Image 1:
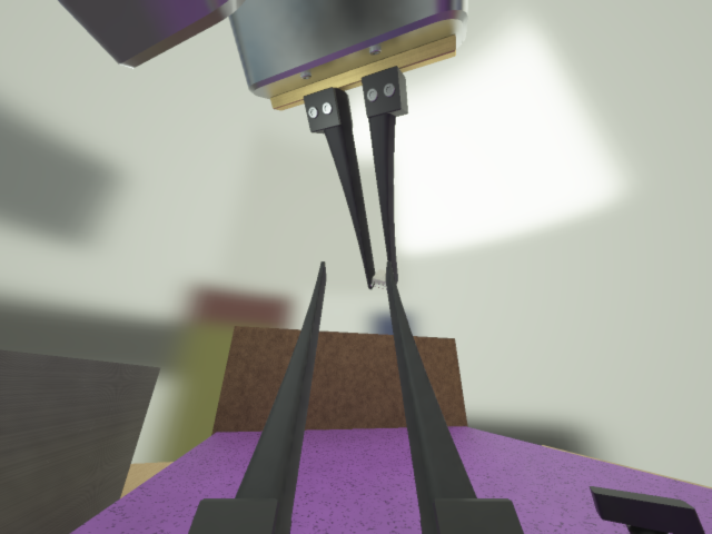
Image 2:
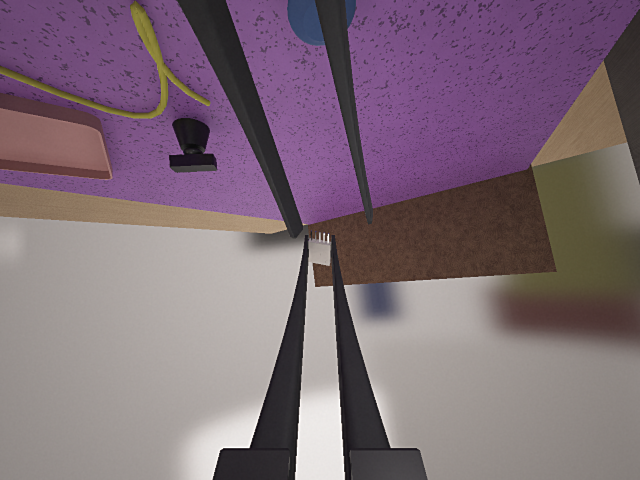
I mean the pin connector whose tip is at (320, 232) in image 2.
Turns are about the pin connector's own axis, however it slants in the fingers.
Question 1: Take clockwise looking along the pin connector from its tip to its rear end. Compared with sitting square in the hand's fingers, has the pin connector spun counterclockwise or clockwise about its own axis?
clockwise
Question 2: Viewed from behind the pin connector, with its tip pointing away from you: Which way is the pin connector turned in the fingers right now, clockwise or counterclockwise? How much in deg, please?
14 deg counterclockwise
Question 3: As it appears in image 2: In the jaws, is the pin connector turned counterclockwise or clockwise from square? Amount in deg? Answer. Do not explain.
14 deg clockwise
